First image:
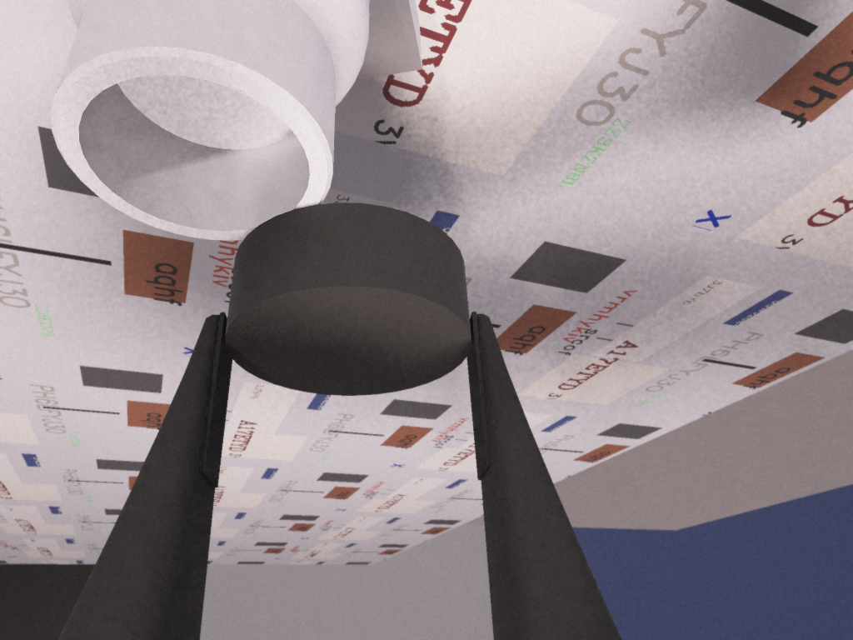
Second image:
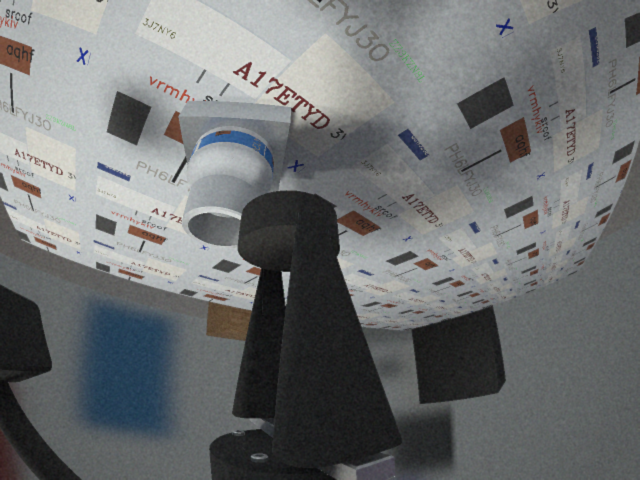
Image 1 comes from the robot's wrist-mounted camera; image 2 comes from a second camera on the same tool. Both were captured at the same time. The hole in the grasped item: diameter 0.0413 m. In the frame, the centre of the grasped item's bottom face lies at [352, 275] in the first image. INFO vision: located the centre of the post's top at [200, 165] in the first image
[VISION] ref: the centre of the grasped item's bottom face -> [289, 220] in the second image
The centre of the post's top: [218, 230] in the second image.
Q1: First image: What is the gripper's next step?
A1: Shift the grasped item 26 mm left and 26 mm to the near side. Then guide it straight on.
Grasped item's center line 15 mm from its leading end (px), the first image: [351, 343]
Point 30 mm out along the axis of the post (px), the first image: [168, 344]
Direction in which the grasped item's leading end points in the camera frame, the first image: [-0.05, -0.87, 0.48]
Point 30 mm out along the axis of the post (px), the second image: [210, 288]
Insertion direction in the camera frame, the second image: [-0.05, -0.87, 0.48]
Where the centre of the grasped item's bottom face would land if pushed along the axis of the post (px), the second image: [289, 220]
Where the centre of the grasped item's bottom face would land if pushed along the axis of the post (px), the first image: [352, 274]
